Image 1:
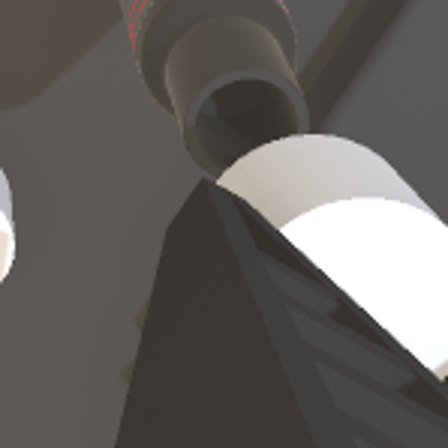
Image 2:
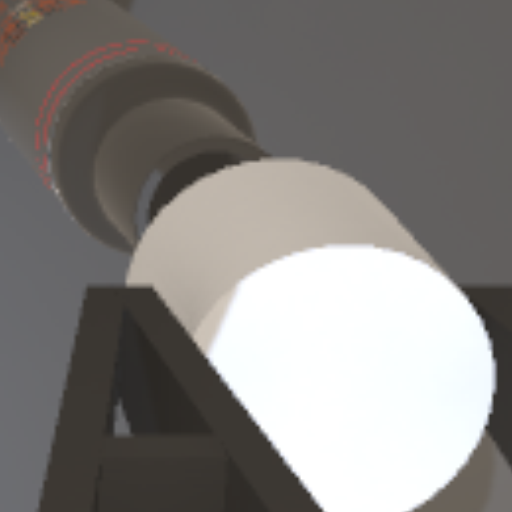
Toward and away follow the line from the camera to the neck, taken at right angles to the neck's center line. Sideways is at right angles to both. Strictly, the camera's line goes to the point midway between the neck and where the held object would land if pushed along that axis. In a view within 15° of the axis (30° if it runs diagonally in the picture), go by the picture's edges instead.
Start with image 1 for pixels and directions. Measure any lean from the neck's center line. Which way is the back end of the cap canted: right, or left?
It's canted right.

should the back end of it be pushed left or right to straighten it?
left

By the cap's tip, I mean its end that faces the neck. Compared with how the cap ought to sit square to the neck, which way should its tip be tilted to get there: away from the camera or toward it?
Toward it

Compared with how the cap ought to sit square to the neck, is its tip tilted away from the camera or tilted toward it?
Away from the camera

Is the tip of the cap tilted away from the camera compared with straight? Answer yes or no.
yes

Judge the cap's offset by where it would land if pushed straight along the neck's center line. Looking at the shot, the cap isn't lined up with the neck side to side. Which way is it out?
Right

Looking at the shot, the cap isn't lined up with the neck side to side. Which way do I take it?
Left

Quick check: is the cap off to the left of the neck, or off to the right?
It's off to the right.

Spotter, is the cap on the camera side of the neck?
No

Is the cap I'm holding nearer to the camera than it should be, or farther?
It's farther than it should be.

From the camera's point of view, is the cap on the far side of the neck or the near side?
The far side
